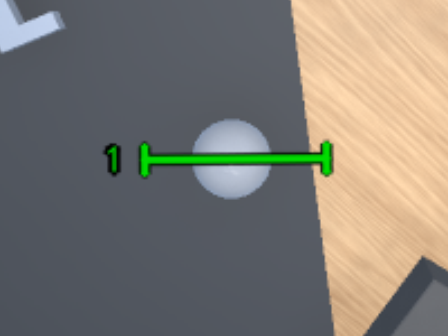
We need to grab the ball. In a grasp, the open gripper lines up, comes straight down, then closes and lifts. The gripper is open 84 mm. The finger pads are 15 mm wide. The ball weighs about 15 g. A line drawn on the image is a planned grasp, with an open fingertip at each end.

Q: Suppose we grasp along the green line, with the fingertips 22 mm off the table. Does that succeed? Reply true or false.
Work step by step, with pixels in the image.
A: Open fingertips: (144, 160) and (326, 158)
Way in: clear.
The fingers overlap it by 15 mm from their tips.
Width at the pads: 34 mm
Once gripped, the pads press on it about 10° from head-on.
Weight: about 15 g
Center of mass: (231, 159), 1 mm horizontally from the middle of where it's gripped
The pads can hold that.
Answer: true
